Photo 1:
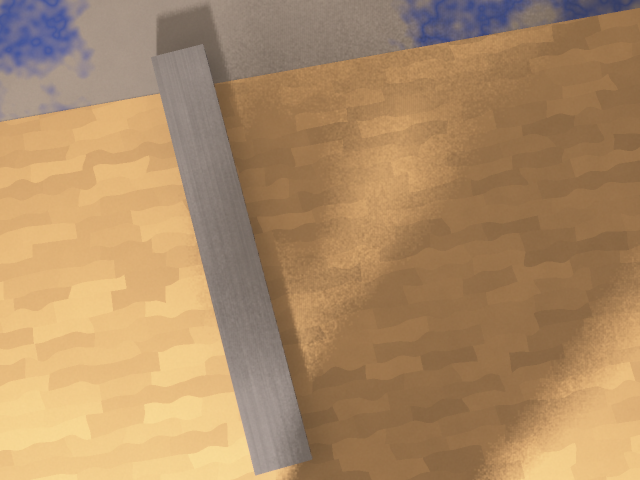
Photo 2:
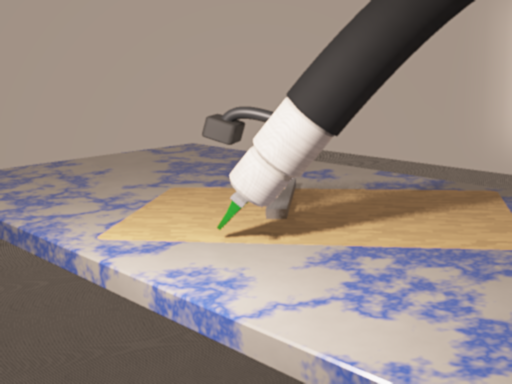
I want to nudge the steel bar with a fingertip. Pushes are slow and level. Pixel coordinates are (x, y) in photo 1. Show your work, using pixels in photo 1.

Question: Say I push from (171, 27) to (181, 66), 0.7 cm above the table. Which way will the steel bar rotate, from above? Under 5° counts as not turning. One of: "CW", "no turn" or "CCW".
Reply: Center of mass: (229, 251)
The line of the push goes through the center of mass.
That leaves almost no lever to turn it.
Answer: no turn
